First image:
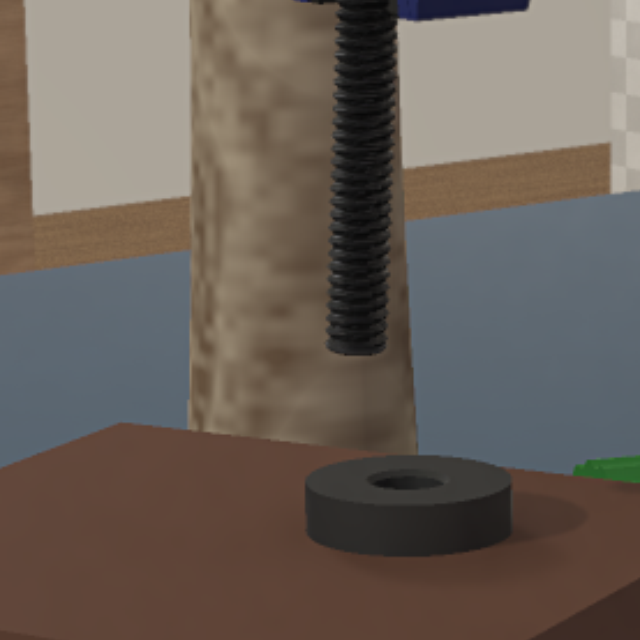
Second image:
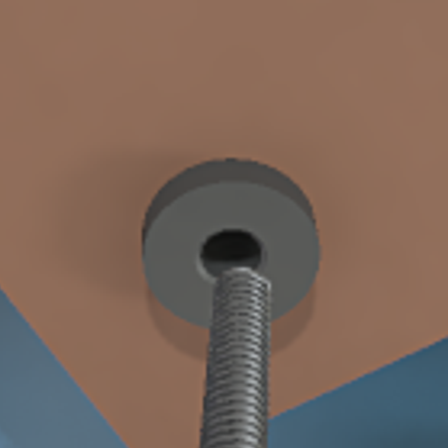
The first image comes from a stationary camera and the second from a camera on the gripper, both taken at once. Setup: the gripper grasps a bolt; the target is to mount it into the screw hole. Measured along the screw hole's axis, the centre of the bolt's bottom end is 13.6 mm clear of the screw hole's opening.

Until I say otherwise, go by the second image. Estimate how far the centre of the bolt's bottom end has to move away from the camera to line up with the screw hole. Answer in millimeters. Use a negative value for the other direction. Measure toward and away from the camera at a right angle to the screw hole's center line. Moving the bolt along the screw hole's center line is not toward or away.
+5

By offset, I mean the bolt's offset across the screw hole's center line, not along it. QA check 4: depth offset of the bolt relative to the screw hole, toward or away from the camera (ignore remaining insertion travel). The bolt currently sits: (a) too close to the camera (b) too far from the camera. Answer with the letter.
a
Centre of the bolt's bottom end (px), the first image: (356, 348)
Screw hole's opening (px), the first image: (407, 479)
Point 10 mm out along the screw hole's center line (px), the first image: (406, 378)
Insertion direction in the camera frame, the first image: [0.06, 0.97, 0.23]
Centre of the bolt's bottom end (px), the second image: (242, 289)
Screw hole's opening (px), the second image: (231, 258)
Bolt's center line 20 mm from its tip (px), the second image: (234, 419)
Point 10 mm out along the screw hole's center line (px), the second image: (236, 311)
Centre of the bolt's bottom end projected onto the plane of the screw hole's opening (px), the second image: (235, 218)
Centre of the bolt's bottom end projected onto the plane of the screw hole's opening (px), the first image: (358, 486)

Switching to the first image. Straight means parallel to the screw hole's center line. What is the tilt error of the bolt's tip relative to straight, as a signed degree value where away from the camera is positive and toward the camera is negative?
+5°

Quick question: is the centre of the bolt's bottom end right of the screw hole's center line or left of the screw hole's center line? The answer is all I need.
Left

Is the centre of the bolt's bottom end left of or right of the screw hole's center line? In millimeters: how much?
Left, 5 mm

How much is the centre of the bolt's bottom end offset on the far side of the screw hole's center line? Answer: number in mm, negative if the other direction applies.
-2

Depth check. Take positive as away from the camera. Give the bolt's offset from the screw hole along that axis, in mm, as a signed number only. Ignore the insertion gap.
-2
